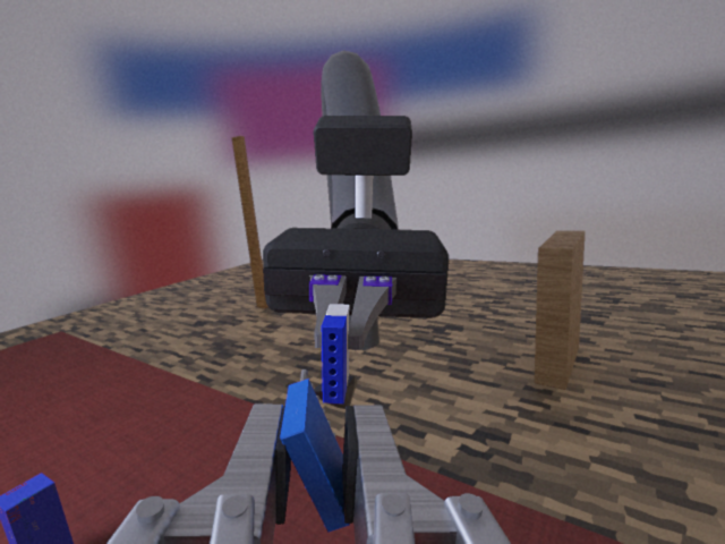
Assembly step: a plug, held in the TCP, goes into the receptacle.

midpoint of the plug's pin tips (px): (319,404)
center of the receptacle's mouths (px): (332,366)
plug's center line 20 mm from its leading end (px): (317,447)
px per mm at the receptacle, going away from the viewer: 2.3
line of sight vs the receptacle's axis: 31 degrees
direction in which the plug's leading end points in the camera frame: [-0.06, -0.29, 0.96]
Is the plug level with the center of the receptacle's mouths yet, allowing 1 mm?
no
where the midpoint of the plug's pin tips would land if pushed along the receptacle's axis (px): (330,362)
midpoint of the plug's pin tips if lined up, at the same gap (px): (321,409)
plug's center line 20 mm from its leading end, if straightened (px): (307,447)
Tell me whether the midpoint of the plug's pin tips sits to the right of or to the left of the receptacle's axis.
left
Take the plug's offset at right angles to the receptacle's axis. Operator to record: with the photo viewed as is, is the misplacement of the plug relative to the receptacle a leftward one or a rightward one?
Leftward
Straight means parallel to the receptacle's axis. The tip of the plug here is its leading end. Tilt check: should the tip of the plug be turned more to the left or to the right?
right
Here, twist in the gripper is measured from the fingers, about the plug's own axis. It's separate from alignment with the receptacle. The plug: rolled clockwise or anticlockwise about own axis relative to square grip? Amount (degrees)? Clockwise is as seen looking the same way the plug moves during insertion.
23 degrees anticlockwise
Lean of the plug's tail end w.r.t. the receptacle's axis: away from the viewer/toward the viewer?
toward
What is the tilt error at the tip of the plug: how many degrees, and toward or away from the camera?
2° away from the camera
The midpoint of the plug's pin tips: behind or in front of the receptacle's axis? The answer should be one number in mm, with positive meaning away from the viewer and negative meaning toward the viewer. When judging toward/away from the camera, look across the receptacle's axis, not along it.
-1.5
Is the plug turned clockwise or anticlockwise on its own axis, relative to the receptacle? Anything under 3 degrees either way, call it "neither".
anticlockwise
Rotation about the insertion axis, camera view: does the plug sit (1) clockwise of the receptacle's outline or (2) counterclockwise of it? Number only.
2
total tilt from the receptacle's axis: 8 degrees
